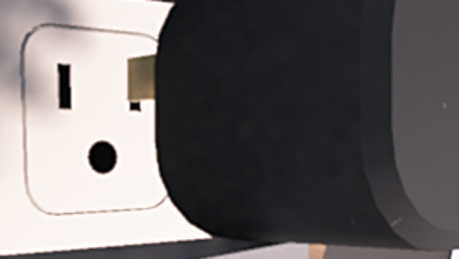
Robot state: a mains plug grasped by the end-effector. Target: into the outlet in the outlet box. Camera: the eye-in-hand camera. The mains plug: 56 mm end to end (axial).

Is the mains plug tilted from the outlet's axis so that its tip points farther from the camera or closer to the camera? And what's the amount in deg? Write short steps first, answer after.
Tip at (166, 117)
50 mm back along its center line: (422, 95)
If it were straight, that would be at (426, 97)
The difference has a component of 3.8 px closer to the camera
At about 5.3 px/mm, that's 3.8 / 5.3 = 0.7 mm
Its tail end leans asin(0.7 / 50) = 1° that way, so its tip points farther from the camera
Final answer: Farther, 1°
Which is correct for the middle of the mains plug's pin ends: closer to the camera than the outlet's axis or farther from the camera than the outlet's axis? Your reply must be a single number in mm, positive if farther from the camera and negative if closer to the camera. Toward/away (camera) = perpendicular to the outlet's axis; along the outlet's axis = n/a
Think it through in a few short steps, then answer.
Tip at (166, 117), outlet at (101, 120)
Gap along the axis ≈ 14.0 mm
Pushed straight in, it lands at (113, 121)
Its miss has a component of 11.6 px farther from the camera
Scale that way ≈ 5.43 px/mm
Offset = 11.6 / 5.43 = 2.1 mm
Final answer: 2.1
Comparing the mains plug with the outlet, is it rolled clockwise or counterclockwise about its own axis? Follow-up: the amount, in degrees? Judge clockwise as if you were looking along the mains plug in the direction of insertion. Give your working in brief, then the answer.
Across its tip, its midline runs from (166, 63) to (166, 171)
Matched to the outlet, that would run from (164, 63) to (167, 171)
So it's rolled about 2° clockwise
Final answer: Clockwise, 2°
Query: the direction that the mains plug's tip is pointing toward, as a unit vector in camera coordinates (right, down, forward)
[-0.74, 0.00, 0.67]
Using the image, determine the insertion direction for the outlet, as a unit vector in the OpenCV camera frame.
[-0.75, 0.00, 0.66]
